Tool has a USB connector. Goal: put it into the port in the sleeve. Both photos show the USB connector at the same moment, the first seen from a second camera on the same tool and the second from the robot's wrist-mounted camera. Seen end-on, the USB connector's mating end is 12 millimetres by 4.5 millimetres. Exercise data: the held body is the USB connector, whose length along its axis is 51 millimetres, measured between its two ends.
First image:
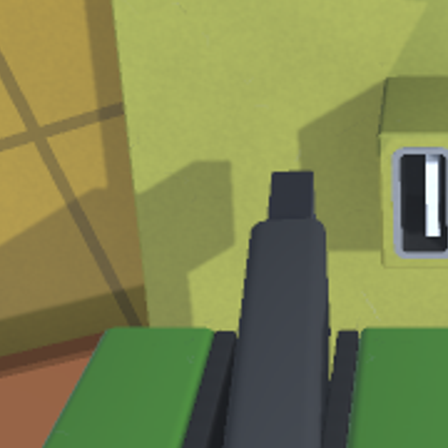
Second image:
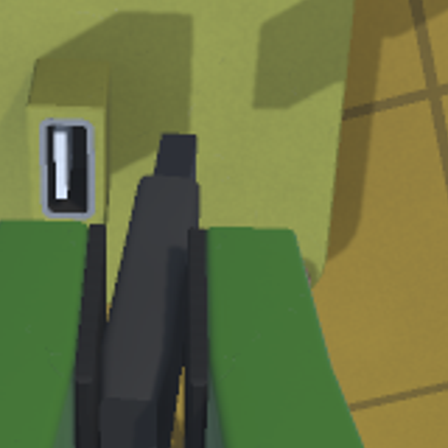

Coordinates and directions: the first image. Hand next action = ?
Tilt the USB connector's rear end 5° to the left and 3° further from the camera, pivoting on its tip. Shift the USB connector 13.9 mm to the right and 3.0 mm nearer to the camera. Then push it straight in.

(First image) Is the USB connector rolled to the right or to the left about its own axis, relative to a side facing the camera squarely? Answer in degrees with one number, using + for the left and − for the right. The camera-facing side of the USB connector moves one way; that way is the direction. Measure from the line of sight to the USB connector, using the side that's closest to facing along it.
6

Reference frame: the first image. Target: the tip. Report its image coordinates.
(295, 218)

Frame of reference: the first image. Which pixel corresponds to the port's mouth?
(423, 204)

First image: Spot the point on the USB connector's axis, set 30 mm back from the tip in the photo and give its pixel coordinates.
(283, 394)

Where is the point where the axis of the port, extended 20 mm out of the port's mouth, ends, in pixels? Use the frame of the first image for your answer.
(417, 316)

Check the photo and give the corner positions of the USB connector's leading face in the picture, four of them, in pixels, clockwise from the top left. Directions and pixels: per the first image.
(271, 170), (313, 168), (318, 264), (277, 266)

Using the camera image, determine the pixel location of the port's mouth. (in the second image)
(67, 169)

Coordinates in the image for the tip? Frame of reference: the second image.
(178, 174)

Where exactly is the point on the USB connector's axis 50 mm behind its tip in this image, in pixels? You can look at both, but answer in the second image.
(130, 432)

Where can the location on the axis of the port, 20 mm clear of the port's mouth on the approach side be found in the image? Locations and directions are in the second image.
(56, 253)

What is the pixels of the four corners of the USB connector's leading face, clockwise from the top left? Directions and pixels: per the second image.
(161, 131), (197, 134), (194, 215), (159, 212)

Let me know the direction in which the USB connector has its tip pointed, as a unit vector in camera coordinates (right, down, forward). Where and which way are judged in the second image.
[0.05, -0.64, 0.77]

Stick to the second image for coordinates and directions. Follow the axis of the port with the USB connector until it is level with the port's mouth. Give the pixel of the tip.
(178, 168)

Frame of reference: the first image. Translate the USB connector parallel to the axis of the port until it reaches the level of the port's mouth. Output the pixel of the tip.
(296, 210)

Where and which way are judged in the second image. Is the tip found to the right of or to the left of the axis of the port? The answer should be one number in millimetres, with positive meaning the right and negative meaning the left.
14.1

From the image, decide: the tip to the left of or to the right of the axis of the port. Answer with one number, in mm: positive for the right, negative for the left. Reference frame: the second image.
14.1
